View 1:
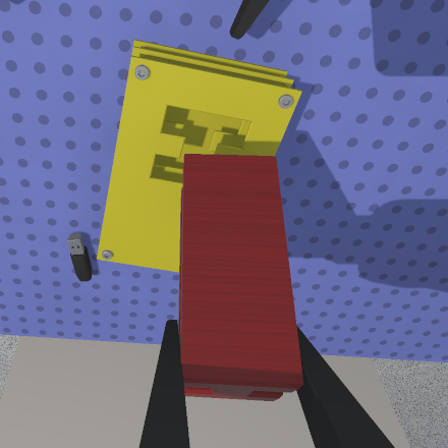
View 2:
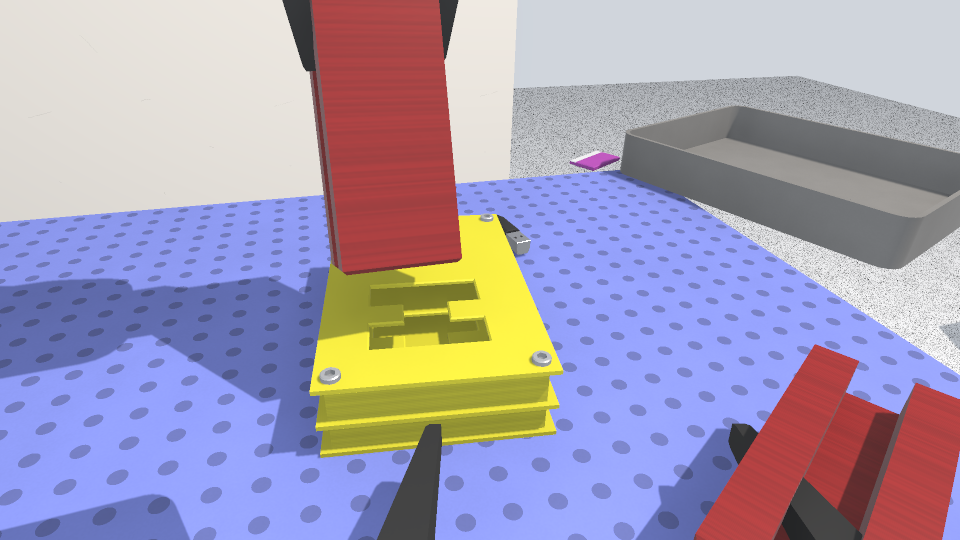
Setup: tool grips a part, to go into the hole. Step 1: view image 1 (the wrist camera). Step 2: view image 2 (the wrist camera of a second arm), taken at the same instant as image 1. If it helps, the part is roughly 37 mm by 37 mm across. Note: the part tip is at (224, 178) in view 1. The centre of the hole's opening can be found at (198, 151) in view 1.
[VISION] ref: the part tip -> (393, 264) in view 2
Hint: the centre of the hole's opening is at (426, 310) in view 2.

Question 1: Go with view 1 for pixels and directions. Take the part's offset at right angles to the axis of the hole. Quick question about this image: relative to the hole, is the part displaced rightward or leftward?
It's displaced rightward.

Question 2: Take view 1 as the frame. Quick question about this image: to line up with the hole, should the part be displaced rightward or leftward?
It should be displaced leftward.

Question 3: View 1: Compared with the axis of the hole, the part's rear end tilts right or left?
Left

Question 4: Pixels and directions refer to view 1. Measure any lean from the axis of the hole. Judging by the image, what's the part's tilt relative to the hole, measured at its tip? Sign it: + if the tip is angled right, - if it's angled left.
7.7°

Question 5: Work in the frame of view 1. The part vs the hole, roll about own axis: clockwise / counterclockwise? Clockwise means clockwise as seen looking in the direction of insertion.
Counterclockwise

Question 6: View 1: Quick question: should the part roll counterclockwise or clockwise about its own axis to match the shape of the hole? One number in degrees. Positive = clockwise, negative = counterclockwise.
11.8

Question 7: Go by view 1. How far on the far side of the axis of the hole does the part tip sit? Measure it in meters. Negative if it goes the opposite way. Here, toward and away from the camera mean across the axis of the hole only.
0.005

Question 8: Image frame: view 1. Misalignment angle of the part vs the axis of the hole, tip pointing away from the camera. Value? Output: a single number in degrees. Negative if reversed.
-22.5

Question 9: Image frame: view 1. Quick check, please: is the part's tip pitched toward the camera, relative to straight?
Yes
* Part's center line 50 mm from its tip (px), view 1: (228, 286)
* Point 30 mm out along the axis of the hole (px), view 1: (204, 186)
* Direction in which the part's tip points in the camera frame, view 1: [0.06, -0.86, 0.51]
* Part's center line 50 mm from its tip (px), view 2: (377, 112)
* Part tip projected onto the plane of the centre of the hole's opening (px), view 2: (396, 311)
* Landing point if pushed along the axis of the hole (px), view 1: (219, 157)

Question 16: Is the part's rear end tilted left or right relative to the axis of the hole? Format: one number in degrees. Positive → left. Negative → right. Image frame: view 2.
2.8
